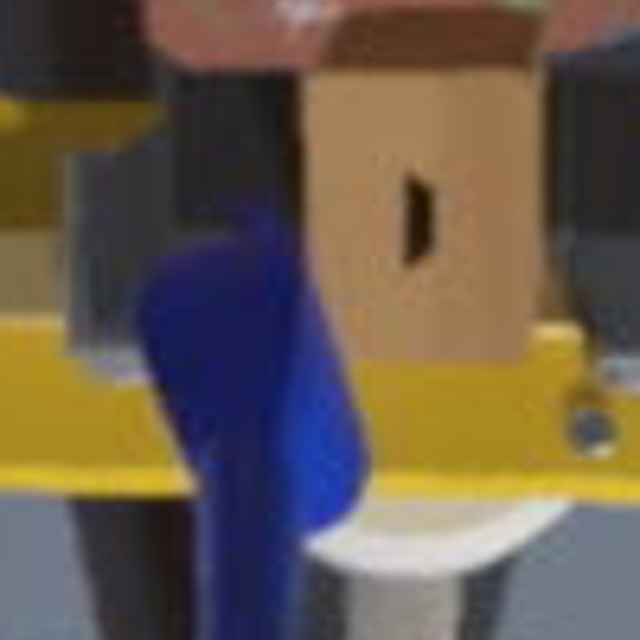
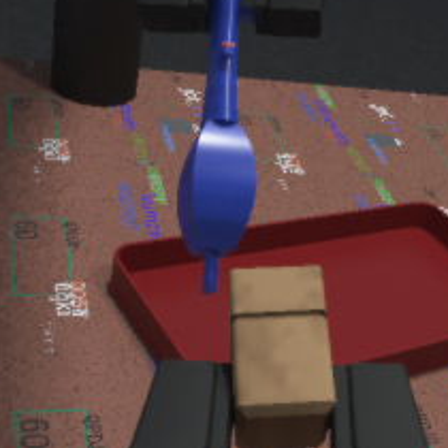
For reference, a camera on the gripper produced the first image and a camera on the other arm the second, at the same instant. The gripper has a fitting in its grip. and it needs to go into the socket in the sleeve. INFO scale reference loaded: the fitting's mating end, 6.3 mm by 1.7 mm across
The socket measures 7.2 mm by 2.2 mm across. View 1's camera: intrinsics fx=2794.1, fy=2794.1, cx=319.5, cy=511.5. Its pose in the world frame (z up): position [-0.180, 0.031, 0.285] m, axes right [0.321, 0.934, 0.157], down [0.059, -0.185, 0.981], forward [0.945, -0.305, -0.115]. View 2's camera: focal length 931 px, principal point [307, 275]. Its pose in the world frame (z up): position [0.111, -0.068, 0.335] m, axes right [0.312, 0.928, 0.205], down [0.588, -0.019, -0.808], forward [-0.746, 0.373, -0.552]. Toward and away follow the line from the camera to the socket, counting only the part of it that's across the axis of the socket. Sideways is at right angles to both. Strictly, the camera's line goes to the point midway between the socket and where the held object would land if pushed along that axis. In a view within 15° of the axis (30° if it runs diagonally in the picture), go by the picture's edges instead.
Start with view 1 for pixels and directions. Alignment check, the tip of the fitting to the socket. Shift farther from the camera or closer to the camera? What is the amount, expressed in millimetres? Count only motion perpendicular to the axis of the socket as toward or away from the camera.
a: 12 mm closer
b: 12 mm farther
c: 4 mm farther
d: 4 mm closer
d
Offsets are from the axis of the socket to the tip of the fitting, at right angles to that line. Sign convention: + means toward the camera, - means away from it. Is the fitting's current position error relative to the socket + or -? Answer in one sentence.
The error is -.
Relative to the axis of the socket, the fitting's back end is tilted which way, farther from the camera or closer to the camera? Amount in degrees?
farther, 16 deg
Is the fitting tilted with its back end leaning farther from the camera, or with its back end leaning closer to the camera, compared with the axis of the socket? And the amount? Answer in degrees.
farther, 16 deg
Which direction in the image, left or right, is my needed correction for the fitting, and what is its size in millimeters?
Right, 10 mm
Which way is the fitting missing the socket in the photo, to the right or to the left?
It's missing it to the left.
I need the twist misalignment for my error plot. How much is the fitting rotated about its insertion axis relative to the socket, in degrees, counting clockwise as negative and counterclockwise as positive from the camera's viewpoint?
13°
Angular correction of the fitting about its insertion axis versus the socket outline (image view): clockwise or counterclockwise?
clockwise
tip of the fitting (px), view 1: [260, 224]
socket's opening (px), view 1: [419, 220]
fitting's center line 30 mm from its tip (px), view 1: [251, 519]
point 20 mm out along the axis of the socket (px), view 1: [391, 306]
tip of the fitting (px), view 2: [209, 292]
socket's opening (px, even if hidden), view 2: [272, 296]
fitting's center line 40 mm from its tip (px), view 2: [222, 62]
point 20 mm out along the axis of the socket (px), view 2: [265, 195]
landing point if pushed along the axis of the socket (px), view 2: [210, 299]
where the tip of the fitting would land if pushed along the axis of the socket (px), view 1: [263, 219]
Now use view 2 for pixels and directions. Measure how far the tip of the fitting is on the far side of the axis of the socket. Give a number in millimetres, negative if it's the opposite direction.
0
